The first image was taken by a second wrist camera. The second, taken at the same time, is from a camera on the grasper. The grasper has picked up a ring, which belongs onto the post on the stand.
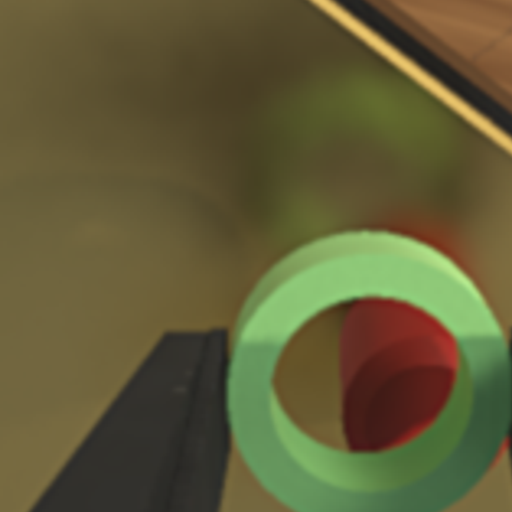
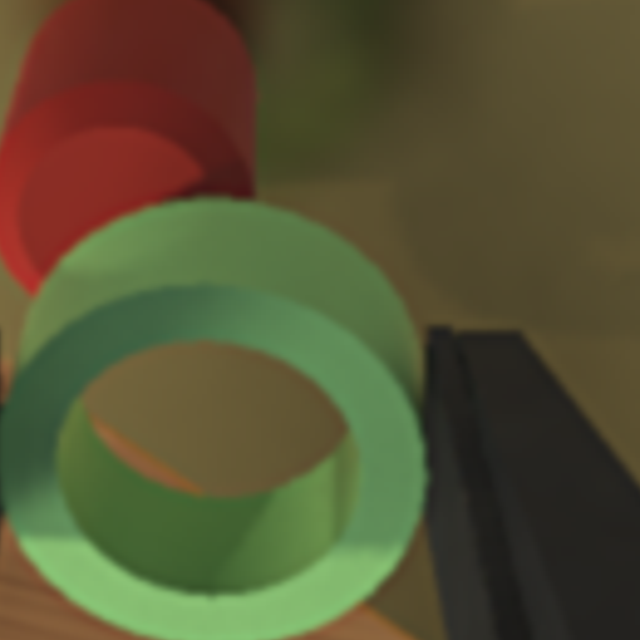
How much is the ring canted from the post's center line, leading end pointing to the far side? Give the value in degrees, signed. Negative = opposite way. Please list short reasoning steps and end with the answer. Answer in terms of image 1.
If it were straight, the ring would be seen about 20° from end-on
It's seen about 15° from end-on
Its tail end leans 20 - 15 = 5° to the near side, so its leading end points to the far side
=> 5
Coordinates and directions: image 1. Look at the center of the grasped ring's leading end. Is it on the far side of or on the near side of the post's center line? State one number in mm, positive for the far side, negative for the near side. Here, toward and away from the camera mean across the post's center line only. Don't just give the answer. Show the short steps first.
Image 1: leading end at (363, 363), post at (428, 425)
Image 2: leading end at (219, 377), post at (117, 221)
Let g be the gap along the axis, d the offset away from image 1's camera, and s the offset to the right in image 1
s ≈ -4.9 mm
In image 1 it looks -6.0 mm out along the axis: 0.38 g + 0.92 d + 0.04 s = -6.0
In image 2 it looks 7.7 mm out along the axis: 0.39 g - 0.88 d + 0.26 s = 7.7
Solving: g = 4.5 mm, d = -8.2 mm
=> -8.2
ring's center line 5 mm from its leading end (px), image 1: (367, 379)
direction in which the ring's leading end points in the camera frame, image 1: [-0.04, -0.19, 0.98]
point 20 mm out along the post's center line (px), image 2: (92, 380)
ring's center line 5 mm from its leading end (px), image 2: (213, 425)
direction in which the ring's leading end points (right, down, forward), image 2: [0.09, -0.46, 0.88]
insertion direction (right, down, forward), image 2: [0.05, -0.39, 0.92]
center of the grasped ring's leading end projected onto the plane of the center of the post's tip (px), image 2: (221, 342)
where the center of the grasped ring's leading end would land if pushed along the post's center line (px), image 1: (362, 345)
